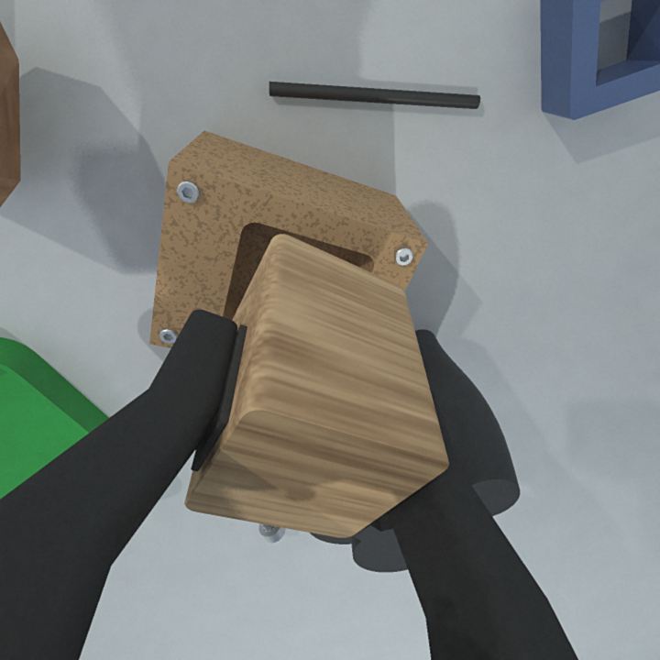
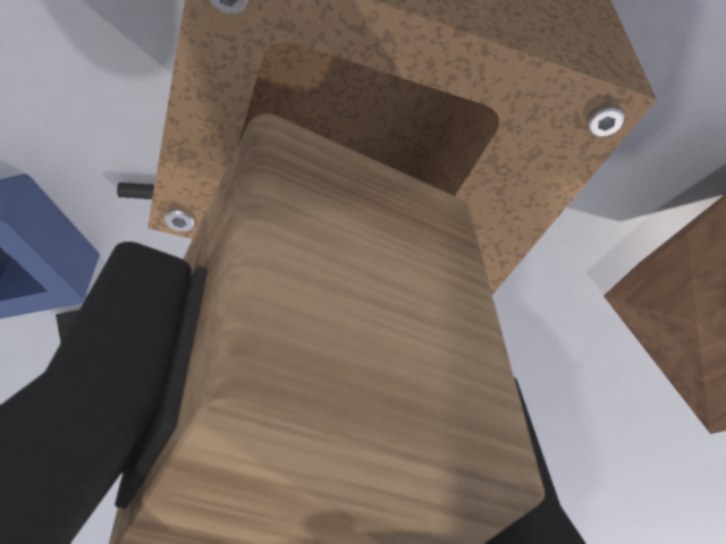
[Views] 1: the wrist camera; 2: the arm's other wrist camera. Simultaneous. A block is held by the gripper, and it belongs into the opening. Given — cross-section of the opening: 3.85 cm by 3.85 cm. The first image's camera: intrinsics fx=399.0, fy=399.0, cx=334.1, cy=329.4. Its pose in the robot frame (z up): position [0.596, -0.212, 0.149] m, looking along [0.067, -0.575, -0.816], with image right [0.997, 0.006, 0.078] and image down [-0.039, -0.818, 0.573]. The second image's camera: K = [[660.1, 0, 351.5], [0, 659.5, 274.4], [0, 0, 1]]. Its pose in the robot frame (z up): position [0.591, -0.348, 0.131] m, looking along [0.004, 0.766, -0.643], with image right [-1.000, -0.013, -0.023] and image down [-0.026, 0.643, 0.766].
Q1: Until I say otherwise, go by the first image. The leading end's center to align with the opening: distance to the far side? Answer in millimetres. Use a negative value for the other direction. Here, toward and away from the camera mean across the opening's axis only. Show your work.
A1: The first image: leading end at (313, 312), opening at (295, 297)
The second image: leading end at (317, 244), opening at (351, 168)
Let g be the gap along the axis, d the offset away from the first image's camera, and s the offset to the right in the first image
s ≈ 5.0 mm
In the first image it looks 4.1 mm out along the axis: 0.51 g + 0.86 d - 0.04 s = 4.1
In the second image it looks 12.3 mm out along the axis: 0.65 g - 0.76 d = 12.3
Solving: g = 14.6 mm, d = -3.7 mm
Final answer: 3.7

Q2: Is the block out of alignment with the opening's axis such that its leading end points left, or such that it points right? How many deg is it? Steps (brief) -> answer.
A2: Leading end at (313, 312)
30 mm back along its center line: (311, 404)
If it were straight, that would be at (318, 392)
The difference has a component of 6.7 px left
At about 4.83 px/mm, that's 6.7 / 4.83 = 1.4 mm
Its tail end leans asin(1.4 / 30) = 3° that way, so its leading end points right
Final answer: right, 3°

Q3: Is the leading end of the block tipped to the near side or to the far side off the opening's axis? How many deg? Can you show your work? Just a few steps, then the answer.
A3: If it were straight, the block would be seen about 33° from end-on
It's seen about 40° from end-on
Its tail end leans 40 - 33 = 7° to the far side, so its leading end points to the near side
Final answer: near side, 7°

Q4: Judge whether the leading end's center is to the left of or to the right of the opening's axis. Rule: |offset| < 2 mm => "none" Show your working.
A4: Leading end at (313, 312), opening at (295, 297)
Gap along the axis ≈ 14.6 mm
Pushed straight in, it lands at (311, 286)
Its miss has a component of 16.8 px right
Scale that way ≈ 3.37 px/mm
Offset = 16.8 / 3.37 = 5.0 mm
Final answer: right

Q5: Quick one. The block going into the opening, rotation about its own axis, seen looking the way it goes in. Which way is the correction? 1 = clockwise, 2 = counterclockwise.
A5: 2

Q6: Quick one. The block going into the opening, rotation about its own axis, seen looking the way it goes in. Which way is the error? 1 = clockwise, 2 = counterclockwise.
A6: 1
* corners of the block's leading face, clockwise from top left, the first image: (276, 229), (409, 289), (339, 373), (224, 334)
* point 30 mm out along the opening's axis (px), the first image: (294, 361)
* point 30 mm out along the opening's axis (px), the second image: (346, 308)
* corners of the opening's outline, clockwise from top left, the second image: (268, 34), (509, 112), (411, 263), (218, 215)
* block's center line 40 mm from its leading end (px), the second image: (314, 467)
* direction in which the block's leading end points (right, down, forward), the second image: [-0.03, -0.68, 0.74]
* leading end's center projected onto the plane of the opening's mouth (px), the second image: (322, 183)

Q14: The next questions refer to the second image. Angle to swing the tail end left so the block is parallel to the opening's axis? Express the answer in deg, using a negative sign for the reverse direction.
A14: 2

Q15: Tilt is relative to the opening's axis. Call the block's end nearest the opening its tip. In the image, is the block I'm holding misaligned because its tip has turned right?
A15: No
